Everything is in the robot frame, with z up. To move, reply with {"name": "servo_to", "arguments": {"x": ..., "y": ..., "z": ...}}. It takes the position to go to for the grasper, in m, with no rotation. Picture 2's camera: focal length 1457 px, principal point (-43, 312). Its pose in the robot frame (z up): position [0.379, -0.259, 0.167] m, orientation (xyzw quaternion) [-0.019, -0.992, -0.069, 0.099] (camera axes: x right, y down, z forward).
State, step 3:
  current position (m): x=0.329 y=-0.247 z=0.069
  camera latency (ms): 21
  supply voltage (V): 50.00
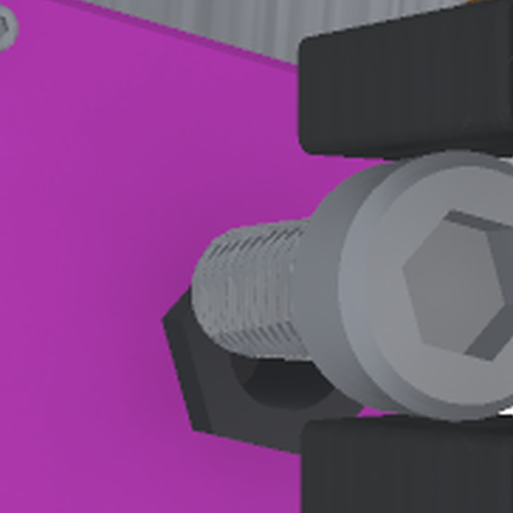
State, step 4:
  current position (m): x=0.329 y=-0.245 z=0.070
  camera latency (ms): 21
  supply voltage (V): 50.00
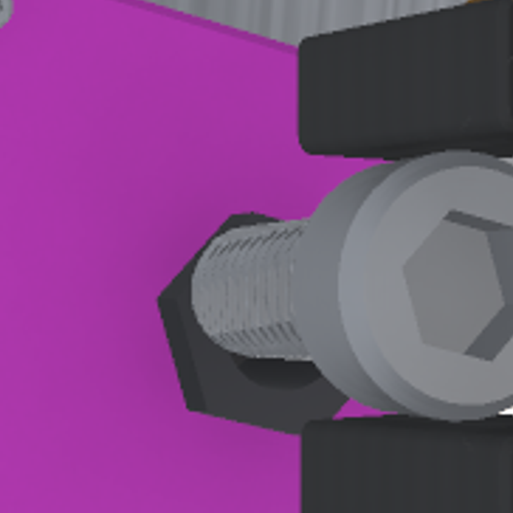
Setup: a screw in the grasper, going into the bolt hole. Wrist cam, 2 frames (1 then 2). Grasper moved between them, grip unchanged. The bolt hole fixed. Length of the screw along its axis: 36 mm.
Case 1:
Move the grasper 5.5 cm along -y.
{"name": "servo_to", "arguments": {"x": 0.329, "y": -0.300, "z": 0.070}}
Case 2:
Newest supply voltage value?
50.00 V
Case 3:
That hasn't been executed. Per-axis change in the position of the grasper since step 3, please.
x=0.000 y=0.002 z=0.001
